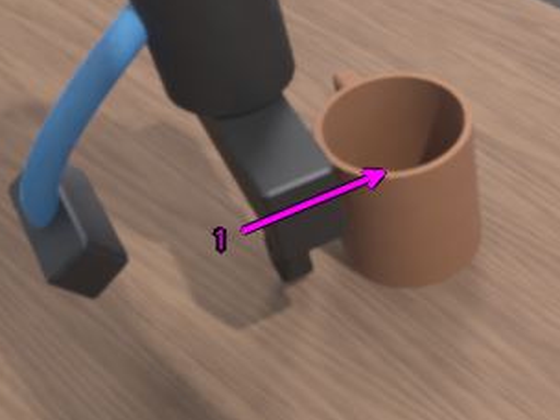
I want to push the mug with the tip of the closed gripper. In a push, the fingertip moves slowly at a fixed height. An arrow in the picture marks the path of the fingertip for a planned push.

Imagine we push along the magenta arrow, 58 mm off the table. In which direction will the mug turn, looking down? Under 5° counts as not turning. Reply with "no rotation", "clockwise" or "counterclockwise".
counterclockwise
